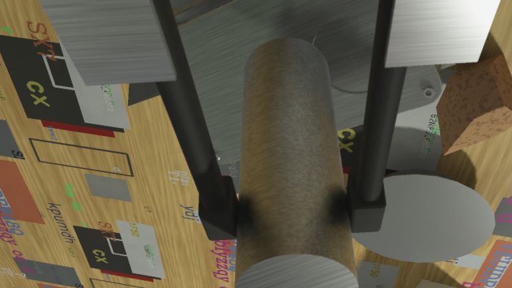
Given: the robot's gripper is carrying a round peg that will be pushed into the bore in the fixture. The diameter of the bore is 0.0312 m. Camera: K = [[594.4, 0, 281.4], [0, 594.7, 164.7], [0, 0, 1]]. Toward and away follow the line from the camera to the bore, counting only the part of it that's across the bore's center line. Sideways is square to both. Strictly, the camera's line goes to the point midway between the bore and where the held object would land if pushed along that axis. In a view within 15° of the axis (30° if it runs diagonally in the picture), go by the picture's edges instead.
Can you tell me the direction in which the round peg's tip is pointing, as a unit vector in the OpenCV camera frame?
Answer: [-0.02, -0.68, 0.73]

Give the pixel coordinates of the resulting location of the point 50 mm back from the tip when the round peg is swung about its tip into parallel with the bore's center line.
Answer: (238, 150)

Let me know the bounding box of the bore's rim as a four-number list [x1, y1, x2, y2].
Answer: [311, 16, 394, 94]

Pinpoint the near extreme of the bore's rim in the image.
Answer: (372, 22)

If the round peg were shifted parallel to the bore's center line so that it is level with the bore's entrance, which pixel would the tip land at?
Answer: (297, 57)

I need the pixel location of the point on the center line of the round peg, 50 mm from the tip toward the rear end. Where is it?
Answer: (290, 168)

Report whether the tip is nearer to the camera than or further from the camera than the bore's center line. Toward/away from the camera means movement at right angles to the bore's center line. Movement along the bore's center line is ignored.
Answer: Further

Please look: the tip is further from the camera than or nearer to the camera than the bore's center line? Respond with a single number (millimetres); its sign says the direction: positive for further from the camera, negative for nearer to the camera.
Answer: 11.6

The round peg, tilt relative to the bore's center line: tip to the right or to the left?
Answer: Left

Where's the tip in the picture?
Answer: (286, 74)

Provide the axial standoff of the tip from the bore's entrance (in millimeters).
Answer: 14.3 mm

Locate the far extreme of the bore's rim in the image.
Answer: (333, 88)

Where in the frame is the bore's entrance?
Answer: (351, 56)
